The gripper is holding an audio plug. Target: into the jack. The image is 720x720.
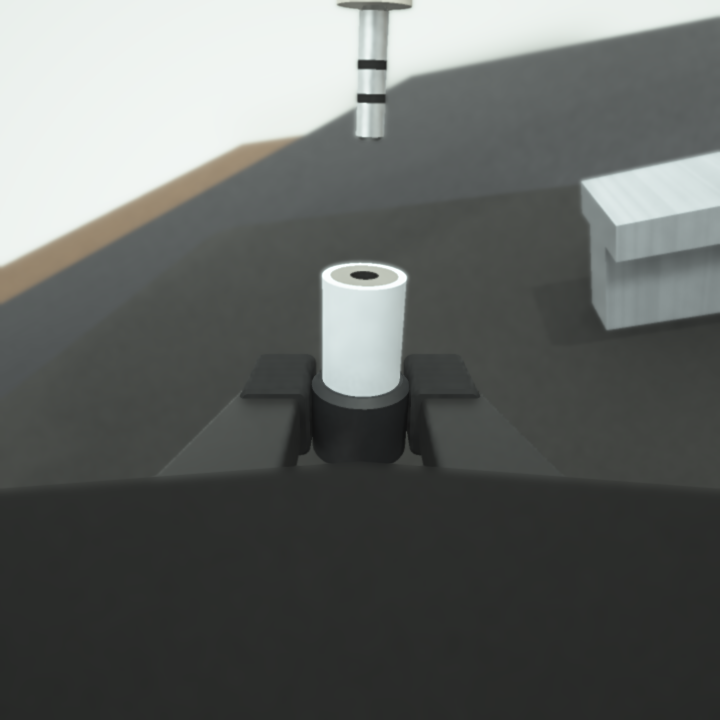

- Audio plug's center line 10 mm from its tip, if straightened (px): (372, 47)
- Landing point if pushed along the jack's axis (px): (365, 267)
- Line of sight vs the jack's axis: 72°
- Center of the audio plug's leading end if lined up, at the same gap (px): (368, 143)
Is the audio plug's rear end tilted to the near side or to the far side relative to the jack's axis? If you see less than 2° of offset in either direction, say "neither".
neither
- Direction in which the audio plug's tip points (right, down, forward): [-0.03, 0.89, 0.45]
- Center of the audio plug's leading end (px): (369, 140)
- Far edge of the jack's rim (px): (364, 271)
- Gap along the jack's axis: 16.1 mm
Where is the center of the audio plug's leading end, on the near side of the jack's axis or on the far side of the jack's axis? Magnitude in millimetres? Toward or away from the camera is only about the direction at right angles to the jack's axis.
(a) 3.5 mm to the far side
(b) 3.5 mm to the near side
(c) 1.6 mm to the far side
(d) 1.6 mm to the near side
a
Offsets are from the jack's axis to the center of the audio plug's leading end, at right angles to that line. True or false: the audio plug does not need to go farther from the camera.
True
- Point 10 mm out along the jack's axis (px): (367, 196)
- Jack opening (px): (364, 275)
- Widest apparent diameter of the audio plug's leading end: 20 px
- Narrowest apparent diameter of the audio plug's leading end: 2 px
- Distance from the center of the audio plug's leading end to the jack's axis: 3.5 mm
